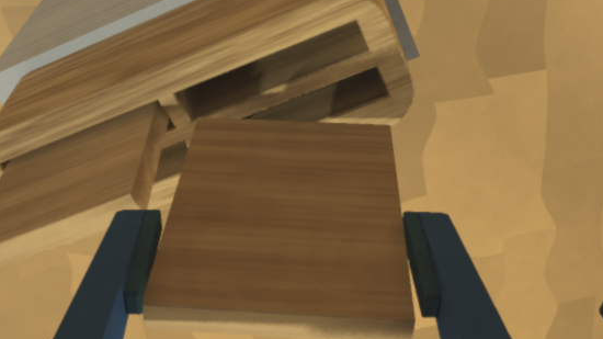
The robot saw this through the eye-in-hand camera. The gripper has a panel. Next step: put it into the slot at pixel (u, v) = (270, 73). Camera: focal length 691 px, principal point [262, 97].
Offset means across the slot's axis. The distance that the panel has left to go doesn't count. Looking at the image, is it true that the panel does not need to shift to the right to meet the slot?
Yes
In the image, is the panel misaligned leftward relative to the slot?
No
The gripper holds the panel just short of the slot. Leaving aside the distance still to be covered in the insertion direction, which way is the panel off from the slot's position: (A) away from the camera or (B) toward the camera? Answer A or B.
A
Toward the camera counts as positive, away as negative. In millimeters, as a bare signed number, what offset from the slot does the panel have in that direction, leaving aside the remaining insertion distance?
-8.9
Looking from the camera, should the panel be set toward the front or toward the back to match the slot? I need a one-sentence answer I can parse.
It should be set toward the front.
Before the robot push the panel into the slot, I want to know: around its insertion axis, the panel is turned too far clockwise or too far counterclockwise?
Too far clockwise
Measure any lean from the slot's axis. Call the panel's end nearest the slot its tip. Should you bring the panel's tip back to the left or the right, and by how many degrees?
The left, 4.0°
